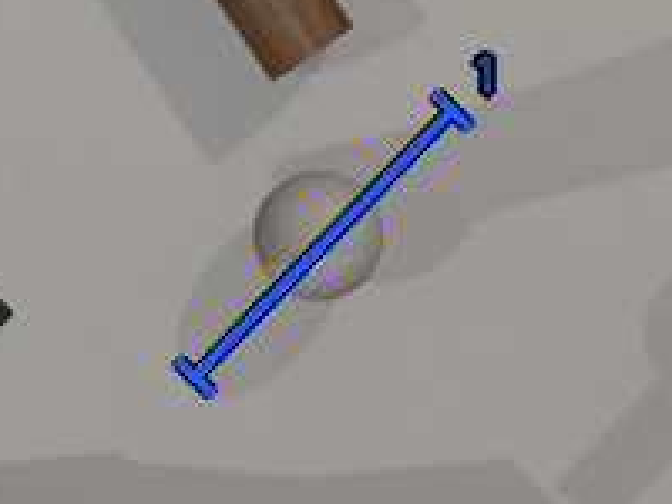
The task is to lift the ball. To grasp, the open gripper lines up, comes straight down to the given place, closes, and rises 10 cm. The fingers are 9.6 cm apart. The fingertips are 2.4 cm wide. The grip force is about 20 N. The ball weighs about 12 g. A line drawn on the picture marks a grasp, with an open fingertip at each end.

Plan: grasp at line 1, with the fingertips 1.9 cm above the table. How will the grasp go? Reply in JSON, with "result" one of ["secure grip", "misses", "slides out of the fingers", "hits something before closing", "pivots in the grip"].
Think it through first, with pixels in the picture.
Open fingertips: (194, 377) and (452, 110)
Way in: clear.
The fingers overlap it by 1.5 cm from their tips.
Width at the pads: 3.2 cm
Once gripped, the pads press on it about 10° from head-on.
Weight: about 12 g
Center of mass: (318, 235), 0.2 cm horizontally from the middle of where it's gripped
The pads can hold that.
Answer: {"result": "secure grip"}
